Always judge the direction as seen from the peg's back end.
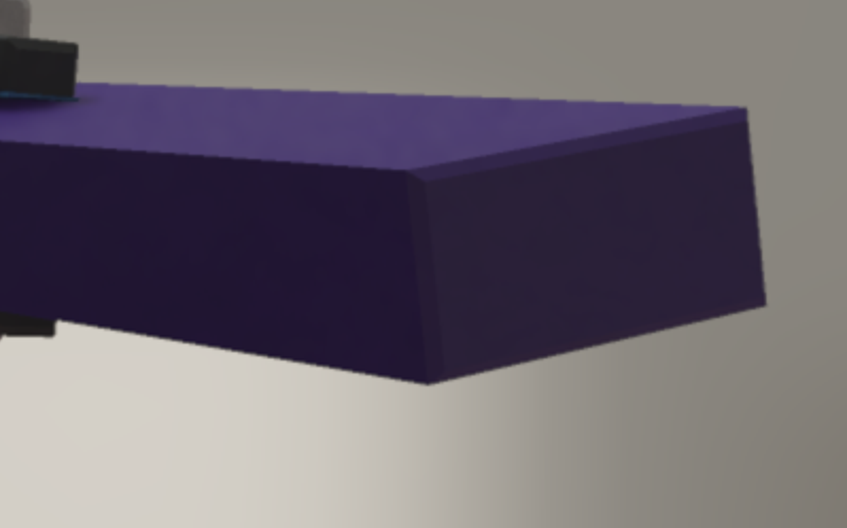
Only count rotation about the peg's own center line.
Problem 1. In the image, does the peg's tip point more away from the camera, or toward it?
toward
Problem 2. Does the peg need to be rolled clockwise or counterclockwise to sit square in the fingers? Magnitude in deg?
12° counterclockwise
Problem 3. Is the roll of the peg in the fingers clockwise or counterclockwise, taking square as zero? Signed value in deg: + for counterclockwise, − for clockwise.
-12
